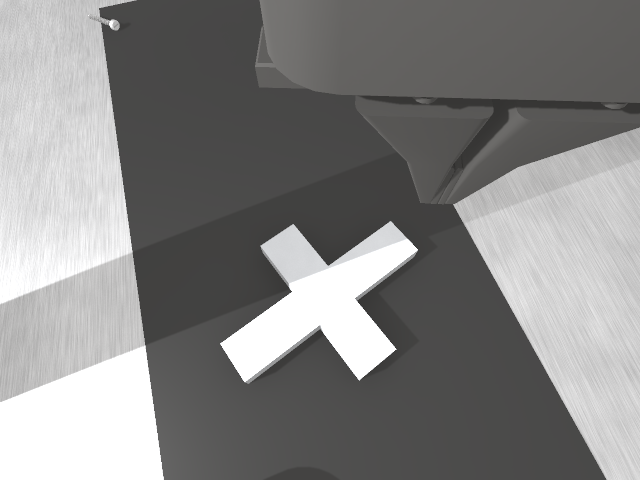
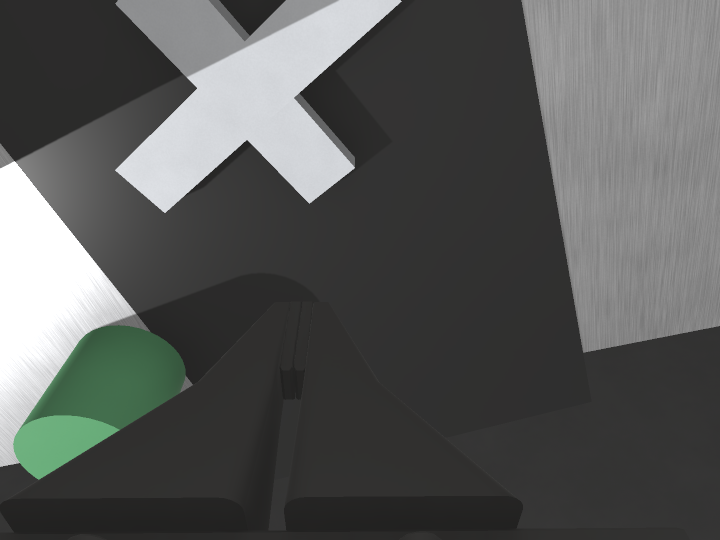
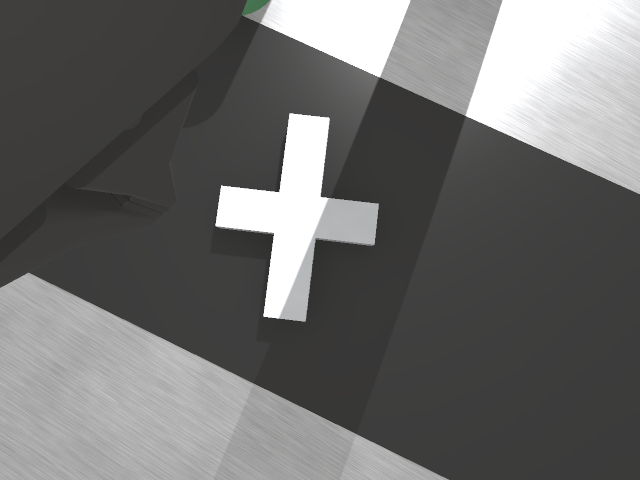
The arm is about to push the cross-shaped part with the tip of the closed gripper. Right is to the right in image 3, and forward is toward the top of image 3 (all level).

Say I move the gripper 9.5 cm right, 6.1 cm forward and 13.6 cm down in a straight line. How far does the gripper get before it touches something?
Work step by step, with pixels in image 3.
Path of the gripper's tip: [155, 204] to [388, 152]
Height above the table: 15.8 cm to 2.2 cm
Nothing is in the way.
Answer: All the way
